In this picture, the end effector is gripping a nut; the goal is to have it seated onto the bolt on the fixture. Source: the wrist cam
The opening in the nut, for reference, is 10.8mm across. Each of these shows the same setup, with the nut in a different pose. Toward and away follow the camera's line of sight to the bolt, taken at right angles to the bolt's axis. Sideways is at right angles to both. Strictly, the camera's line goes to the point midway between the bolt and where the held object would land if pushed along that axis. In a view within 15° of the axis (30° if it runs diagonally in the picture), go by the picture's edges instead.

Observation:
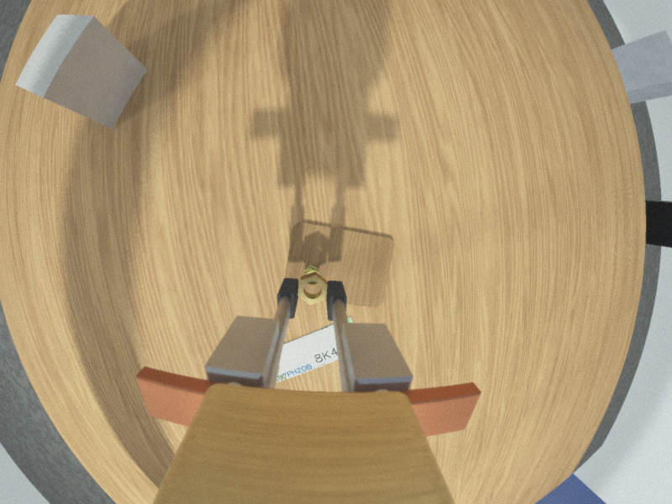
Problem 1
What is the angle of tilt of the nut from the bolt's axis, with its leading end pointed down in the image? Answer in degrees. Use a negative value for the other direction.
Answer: -3
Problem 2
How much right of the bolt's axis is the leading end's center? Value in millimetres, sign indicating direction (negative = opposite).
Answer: -0.2
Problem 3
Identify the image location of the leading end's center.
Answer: (312, 285)
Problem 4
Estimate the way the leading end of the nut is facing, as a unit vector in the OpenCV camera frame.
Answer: [-0.07, -0.19, 0.98]
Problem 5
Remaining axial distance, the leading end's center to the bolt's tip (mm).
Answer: Can't tell exactly from nearly end-on: roughly 0 to 10 mm. A side view would help.

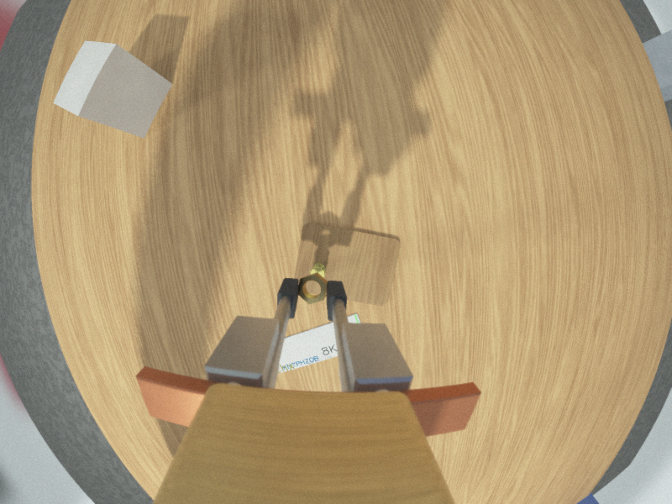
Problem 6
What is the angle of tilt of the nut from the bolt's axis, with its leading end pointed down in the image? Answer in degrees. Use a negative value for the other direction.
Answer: 4
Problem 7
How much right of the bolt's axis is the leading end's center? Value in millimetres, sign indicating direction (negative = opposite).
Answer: -0.5
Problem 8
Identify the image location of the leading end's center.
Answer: (314, 286)
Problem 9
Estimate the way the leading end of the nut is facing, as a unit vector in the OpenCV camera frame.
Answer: [0.11, -0.06, 0.99]
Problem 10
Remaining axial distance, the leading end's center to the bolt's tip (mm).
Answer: Can't tell exactly from nearly end-on: roughly 5 to 24 mm. A side view would help.

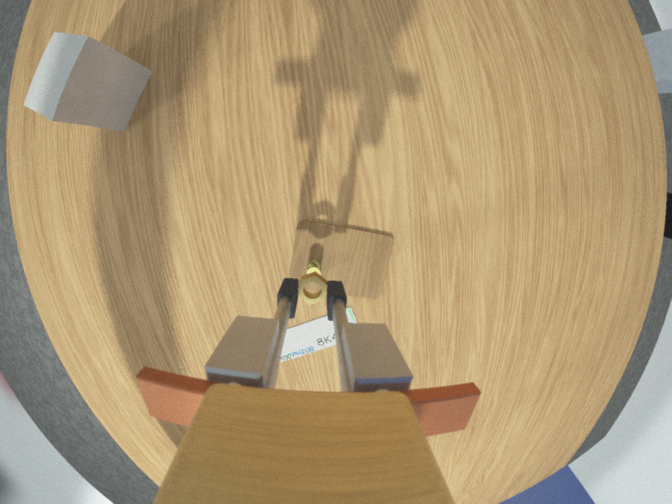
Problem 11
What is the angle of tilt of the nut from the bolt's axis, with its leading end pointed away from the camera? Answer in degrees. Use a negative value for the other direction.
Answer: 1
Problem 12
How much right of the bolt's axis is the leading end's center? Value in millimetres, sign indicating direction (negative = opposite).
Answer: 0.0
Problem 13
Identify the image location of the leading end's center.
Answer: (313, 285)
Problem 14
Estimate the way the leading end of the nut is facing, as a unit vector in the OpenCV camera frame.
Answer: [-0.03, -0.25, 0.97]
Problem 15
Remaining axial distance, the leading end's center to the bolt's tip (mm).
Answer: 19.7 mm

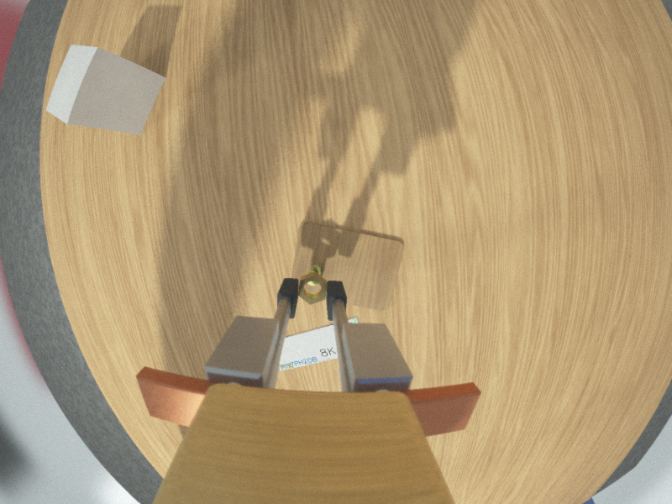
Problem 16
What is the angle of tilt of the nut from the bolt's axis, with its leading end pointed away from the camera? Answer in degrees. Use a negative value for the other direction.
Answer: 6
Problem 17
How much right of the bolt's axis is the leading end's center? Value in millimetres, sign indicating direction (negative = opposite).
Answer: 2.2
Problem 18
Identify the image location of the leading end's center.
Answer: (312, 285)
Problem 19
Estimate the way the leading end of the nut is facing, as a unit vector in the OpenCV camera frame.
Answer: [-0.07, -0.19, 0.98]
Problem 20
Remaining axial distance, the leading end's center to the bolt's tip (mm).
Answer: 7.8 mm

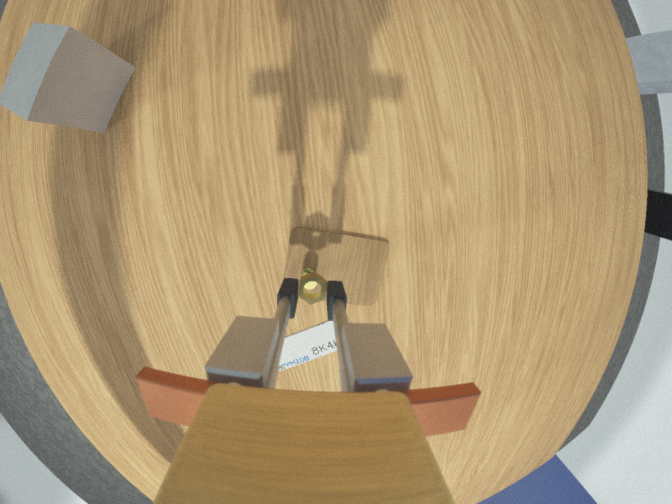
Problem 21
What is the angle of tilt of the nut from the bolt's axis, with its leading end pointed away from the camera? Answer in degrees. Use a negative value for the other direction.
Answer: 5
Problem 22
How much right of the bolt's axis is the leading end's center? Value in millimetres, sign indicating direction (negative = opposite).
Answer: 1.5
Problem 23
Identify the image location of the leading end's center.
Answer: (312, 285)
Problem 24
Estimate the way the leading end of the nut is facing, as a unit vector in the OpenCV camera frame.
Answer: [-0.07, -0.19, 0.98]
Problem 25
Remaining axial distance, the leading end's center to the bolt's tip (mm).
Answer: 11.2 mm
